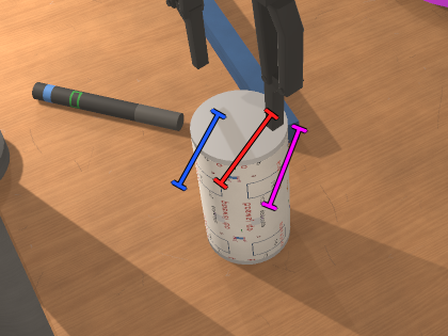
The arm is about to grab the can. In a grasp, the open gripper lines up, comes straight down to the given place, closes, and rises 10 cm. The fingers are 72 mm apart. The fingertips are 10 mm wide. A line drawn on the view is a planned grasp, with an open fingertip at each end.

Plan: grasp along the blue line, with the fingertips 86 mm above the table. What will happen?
It slips out as the fingers close.
